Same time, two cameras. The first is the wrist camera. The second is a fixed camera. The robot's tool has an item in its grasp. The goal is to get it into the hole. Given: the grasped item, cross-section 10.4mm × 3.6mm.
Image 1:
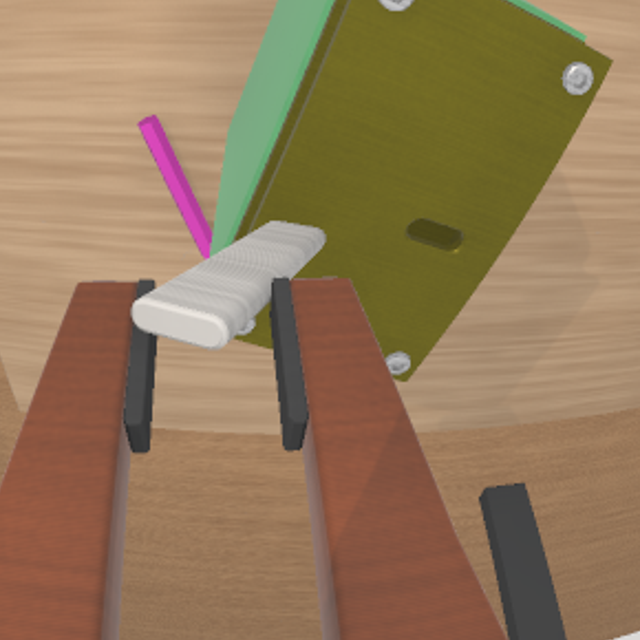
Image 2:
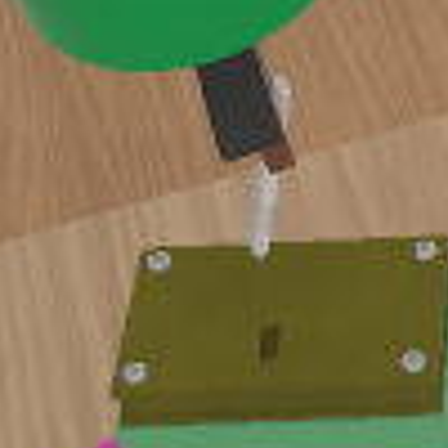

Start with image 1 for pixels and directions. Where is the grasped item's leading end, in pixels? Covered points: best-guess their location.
(295, 234)
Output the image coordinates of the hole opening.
(436, 236)
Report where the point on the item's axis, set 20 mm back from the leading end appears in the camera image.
(257, 264)
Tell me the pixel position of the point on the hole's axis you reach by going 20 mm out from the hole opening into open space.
(465, 311)
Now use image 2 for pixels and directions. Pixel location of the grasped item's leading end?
(257, 249)
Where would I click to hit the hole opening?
(268, 341)
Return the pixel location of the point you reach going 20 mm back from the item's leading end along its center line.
(267, 174)
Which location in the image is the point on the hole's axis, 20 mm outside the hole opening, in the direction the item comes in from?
(253, 286)
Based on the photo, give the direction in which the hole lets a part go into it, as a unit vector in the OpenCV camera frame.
[0.07, 0.76, 0.65]
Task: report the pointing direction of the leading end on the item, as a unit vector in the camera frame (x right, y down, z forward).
[-0.18, 0.94, 0.28]
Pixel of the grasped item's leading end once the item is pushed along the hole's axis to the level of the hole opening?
(260, 261)
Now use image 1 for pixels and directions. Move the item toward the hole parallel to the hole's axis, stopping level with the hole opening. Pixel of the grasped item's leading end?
(294, 219)
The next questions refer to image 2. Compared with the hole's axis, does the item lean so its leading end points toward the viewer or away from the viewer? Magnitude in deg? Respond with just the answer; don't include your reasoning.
19° toward
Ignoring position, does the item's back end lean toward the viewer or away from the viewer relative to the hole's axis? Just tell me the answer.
Away
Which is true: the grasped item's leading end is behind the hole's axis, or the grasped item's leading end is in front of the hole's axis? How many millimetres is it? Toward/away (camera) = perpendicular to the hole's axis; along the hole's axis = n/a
25.6 mm behind
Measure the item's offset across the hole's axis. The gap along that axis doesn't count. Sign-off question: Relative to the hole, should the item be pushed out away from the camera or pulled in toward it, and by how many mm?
In toward the camera, 25.6 mm
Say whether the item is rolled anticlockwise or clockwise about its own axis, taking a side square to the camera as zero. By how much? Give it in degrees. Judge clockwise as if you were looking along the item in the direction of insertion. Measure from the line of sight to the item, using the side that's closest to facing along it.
Can't tell exactly from this view: somewhere between 14° clockwise and 18° anticlockwise. A closer look or another angle would help.
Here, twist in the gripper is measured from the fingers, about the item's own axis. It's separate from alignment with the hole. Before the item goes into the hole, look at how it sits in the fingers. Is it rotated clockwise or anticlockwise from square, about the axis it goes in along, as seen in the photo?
It's rotated clockwise from square.
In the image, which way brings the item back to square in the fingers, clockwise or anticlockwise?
anticlockwise
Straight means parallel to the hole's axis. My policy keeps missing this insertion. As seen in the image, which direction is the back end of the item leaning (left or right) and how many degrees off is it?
Right, 21 degrees
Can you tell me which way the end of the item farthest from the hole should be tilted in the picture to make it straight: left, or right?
Left
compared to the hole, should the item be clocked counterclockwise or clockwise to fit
clockwise
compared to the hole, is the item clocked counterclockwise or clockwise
counterclockwise
